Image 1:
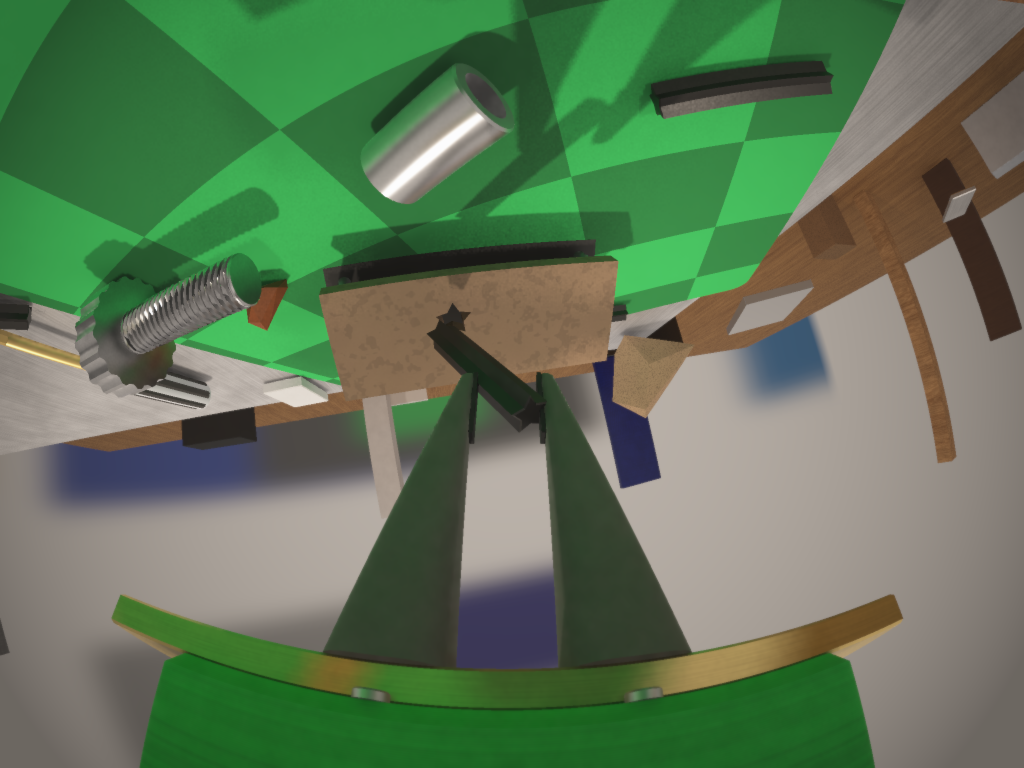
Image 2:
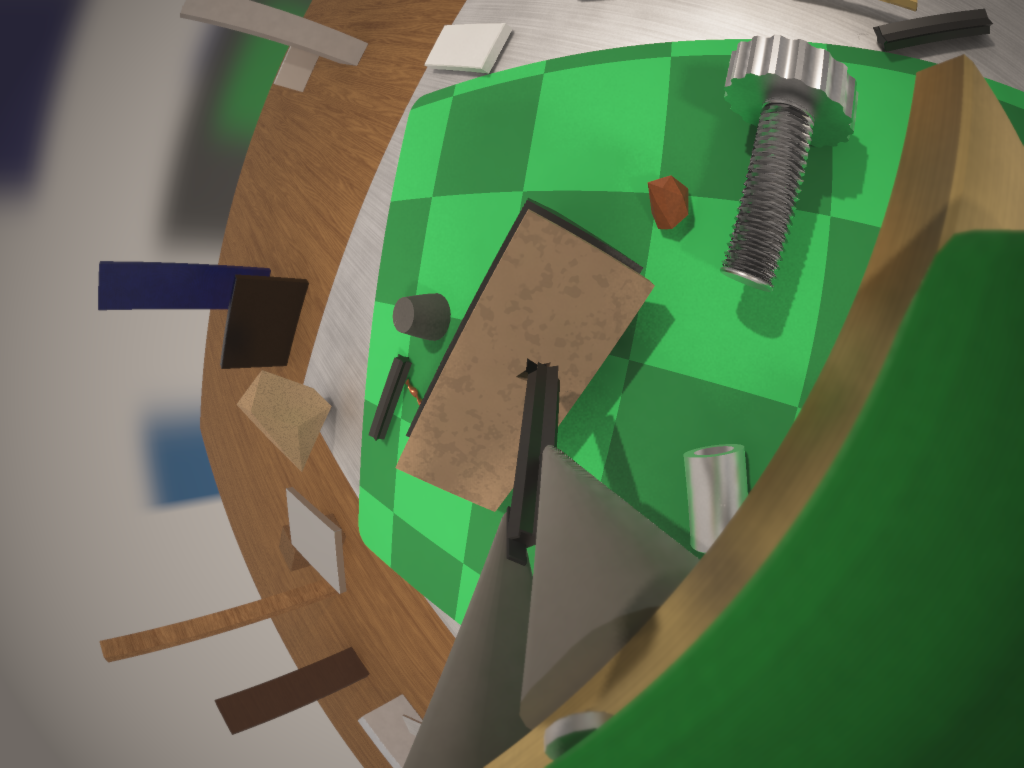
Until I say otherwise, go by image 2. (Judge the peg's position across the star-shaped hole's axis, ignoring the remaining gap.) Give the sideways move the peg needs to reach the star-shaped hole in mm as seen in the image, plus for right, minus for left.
-2.8 mm

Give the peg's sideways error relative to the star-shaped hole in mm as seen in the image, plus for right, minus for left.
+2.8 mm

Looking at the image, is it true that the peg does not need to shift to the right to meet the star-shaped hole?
Yes

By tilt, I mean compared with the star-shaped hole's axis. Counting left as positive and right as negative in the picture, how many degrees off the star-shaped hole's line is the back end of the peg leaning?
4°

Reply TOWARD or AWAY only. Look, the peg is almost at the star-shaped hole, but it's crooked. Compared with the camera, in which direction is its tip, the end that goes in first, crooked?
TOWARD

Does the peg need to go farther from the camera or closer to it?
Farther from the camera, by 4.7 mm.
